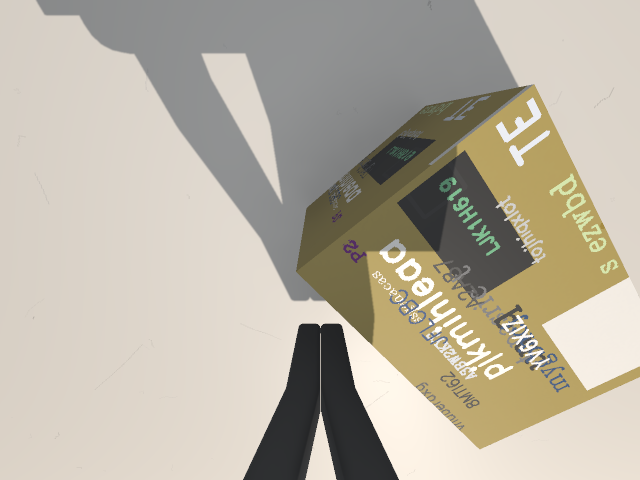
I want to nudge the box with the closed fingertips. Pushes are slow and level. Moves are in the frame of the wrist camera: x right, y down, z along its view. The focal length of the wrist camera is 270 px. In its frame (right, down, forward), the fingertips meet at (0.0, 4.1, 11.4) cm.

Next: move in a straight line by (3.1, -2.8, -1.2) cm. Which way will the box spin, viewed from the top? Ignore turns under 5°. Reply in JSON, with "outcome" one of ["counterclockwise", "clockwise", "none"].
{"outcome": "none"}
